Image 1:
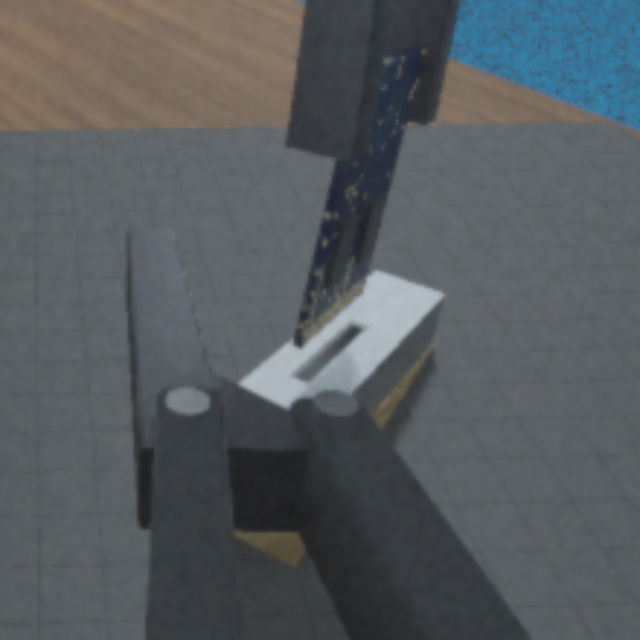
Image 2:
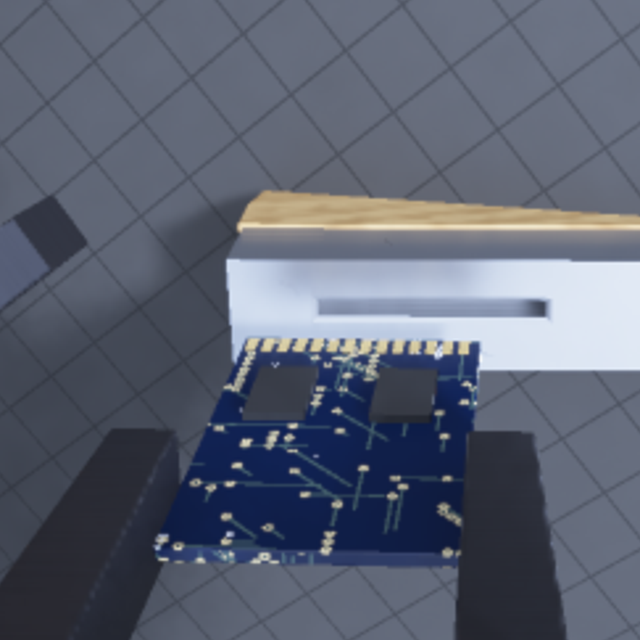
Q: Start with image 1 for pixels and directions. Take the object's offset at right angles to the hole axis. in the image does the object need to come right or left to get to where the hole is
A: right

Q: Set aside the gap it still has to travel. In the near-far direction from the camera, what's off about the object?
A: It's too near the camera.

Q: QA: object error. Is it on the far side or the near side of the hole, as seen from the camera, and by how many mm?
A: Near side, 7.8 mm

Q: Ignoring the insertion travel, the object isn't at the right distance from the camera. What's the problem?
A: It's too close to the camera.

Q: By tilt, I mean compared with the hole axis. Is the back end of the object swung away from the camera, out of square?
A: No
